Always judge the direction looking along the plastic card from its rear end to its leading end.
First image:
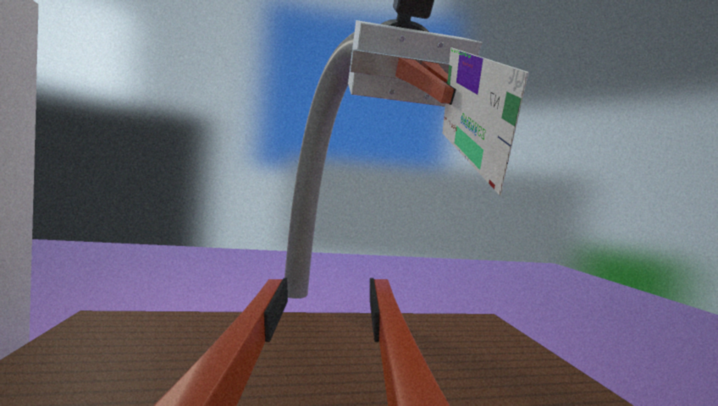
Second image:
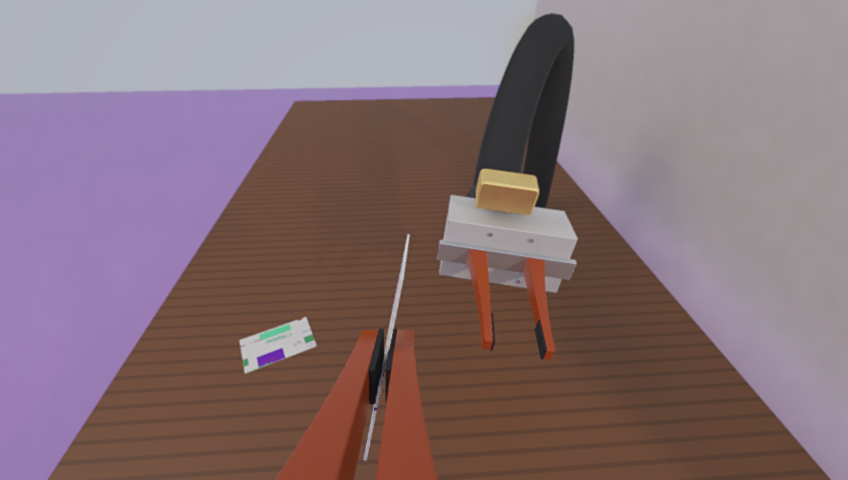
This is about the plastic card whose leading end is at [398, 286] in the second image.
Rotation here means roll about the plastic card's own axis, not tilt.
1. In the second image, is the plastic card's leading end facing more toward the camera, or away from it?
Away

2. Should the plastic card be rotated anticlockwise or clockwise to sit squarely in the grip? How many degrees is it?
Anticlockwise, 11°
